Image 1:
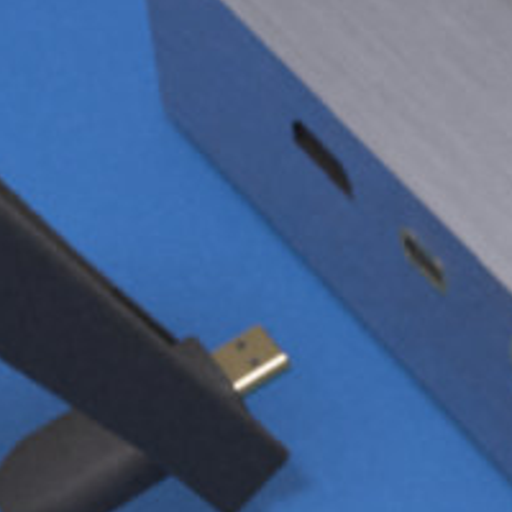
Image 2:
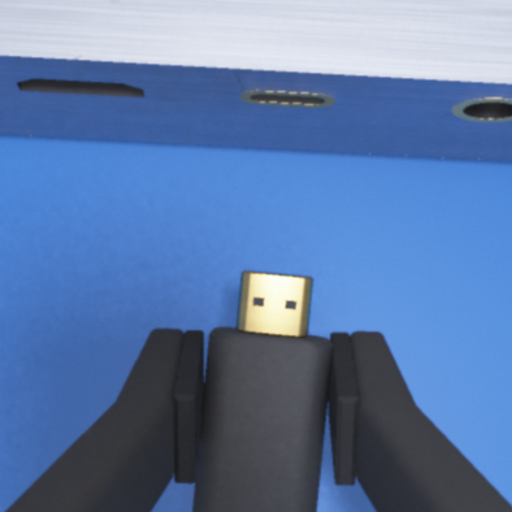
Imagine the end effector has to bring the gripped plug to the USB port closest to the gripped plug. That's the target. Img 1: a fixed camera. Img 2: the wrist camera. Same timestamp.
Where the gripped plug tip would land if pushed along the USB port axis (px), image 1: (424, 279)
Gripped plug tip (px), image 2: (277, 273)
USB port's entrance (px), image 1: (423, 260)
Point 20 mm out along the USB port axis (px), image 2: (280, 270)
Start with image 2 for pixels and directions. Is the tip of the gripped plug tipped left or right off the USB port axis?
Right
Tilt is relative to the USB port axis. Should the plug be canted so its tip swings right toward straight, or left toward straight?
Left
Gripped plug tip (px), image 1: (276, 345)
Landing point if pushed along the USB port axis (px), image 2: (284, 106)
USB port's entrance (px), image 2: (287, 99)
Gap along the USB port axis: 19.8 mm
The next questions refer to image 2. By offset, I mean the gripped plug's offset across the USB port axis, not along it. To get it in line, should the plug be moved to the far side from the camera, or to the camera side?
To the camera side, 3.0 mm.
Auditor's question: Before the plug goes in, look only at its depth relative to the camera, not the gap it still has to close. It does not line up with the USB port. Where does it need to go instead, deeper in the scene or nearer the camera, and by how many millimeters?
Nearer the camera, 3.0 mm
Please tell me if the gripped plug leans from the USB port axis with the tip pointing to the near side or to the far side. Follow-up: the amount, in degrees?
13.4 degrees to the near side
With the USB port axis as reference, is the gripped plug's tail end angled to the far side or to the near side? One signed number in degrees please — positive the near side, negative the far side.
-13.4
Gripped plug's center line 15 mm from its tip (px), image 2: (265, 403)
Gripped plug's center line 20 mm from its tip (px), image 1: (126, 438)
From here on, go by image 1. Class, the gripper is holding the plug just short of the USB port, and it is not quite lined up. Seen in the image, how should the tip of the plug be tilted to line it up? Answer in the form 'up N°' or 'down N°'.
down 7.8°
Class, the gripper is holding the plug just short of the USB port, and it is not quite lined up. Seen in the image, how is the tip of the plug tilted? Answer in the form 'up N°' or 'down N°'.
up 7.8°
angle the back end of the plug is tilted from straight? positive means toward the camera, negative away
-11.3°
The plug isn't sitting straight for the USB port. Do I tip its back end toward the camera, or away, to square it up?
Toward
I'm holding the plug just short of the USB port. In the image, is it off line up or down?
down
